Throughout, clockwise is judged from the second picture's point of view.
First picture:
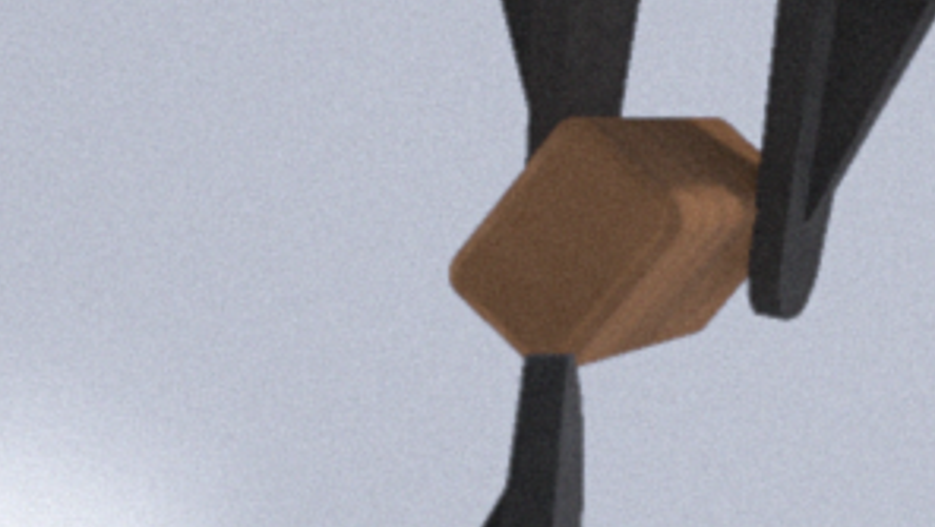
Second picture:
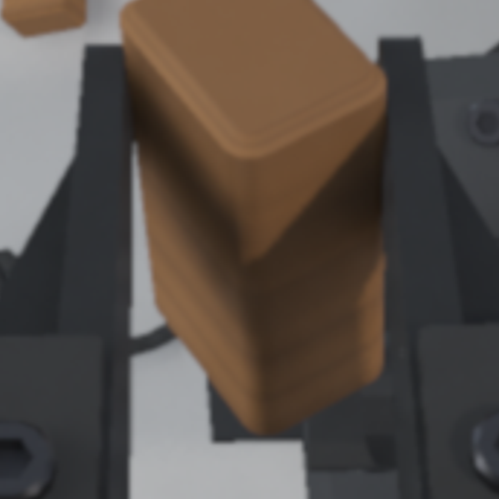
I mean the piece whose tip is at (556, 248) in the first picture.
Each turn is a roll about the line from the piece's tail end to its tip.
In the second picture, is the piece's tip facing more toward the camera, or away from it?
Away

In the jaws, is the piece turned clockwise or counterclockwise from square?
Counterclockwise

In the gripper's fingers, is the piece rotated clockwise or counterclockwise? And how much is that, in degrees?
31° counterclockwise
